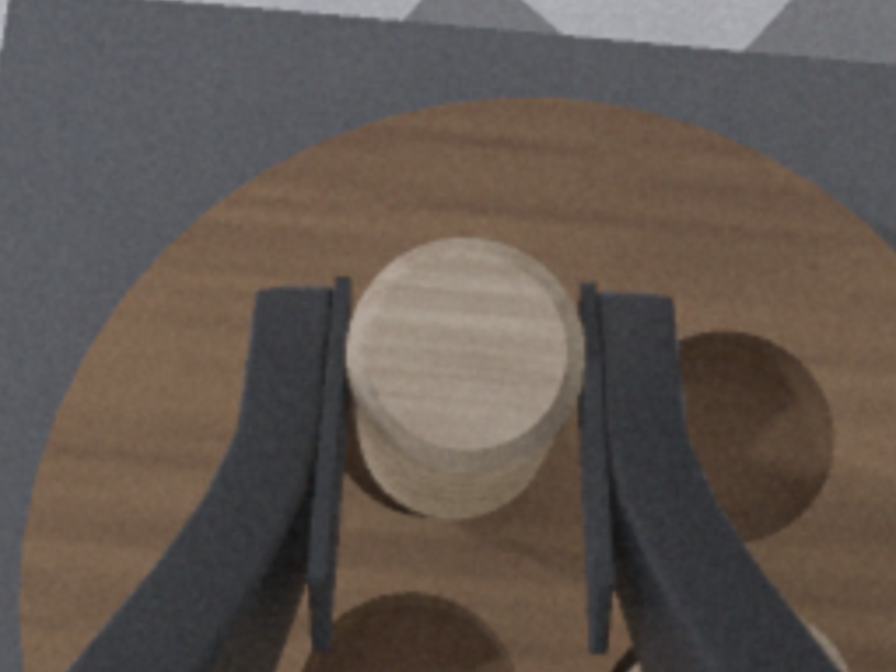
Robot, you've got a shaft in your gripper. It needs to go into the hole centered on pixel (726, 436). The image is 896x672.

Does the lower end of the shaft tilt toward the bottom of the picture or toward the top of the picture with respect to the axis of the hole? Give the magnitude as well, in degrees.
up, 4°
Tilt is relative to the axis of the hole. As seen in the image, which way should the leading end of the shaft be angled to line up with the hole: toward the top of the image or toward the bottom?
bottom
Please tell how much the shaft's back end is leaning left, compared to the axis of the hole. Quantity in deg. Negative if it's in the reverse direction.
-2
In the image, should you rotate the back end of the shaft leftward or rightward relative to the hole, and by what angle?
Leftward, 2°
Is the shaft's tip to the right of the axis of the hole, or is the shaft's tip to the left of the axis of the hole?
left
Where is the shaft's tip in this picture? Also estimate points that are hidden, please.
(453, 426)
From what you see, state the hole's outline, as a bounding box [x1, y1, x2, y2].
[618, 330, 834, 543]
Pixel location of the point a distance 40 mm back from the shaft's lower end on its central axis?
(466, 357)
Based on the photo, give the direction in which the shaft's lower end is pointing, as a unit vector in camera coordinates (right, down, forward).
[-0.07, 0.13, 0.99]
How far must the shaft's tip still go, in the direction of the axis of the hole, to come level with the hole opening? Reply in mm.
Can't tell exactly when looking along the axis: about 0 to 10 mm. A look from the side would settle it.
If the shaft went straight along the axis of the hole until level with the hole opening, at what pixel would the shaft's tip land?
(453, 434)
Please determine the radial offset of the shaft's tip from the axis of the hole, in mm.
27 mm
